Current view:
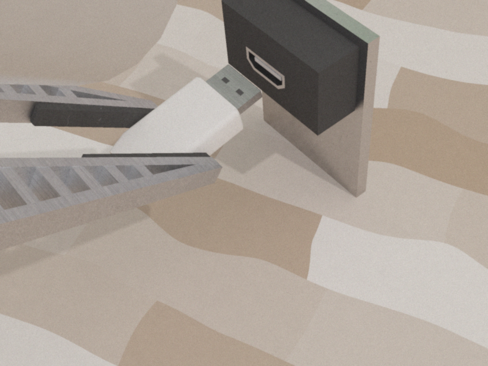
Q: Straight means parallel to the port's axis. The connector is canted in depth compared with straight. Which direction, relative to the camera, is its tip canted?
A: Toward the camera
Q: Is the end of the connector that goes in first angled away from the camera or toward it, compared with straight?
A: toward
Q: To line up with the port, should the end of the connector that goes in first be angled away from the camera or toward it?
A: away
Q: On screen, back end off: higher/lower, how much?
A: Lower, 6.0°
